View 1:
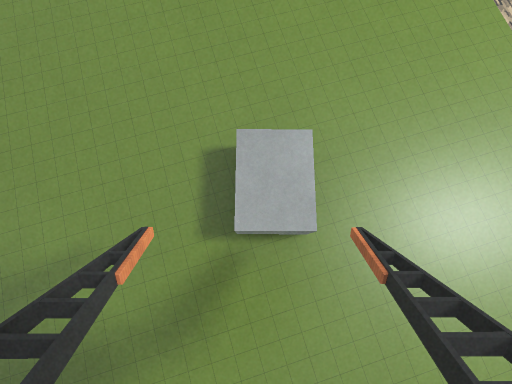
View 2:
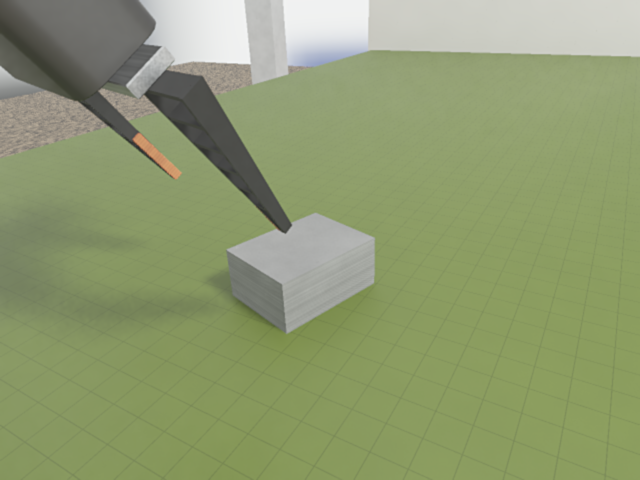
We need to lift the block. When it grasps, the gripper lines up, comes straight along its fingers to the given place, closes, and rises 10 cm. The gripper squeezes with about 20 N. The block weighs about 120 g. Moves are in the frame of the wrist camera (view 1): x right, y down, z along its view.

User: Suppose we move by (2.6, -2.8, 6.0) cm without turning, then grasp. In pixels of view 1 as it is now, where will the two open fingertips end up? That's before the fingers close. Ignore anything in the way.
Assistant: (220, 181) and (357, 181)

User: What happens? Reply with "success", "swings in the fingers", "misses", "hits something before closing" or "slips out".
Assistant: success
